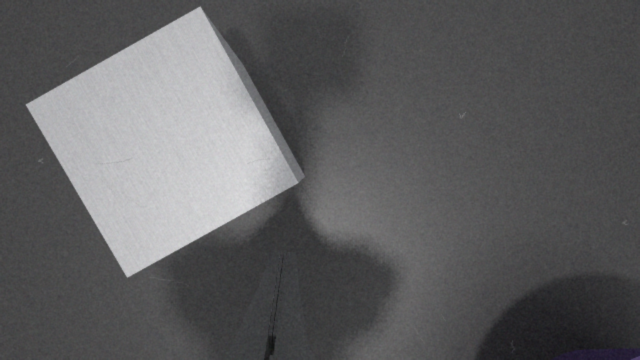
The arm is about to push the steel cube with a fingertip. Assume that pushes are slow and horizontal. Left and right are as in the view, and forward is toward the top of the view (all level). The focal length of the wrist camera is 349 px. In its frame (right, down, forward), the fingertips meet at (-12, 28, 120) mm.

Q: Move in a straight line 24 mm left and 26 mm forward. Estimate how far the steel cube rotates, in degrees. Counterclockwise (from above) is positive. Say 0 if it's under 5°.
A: 0

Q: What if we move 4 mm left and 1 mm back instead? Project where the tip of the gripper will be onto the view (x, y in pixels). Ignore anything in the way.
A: (274, 263)

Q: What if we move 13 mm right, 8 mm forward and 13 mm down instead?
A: (320, 231)
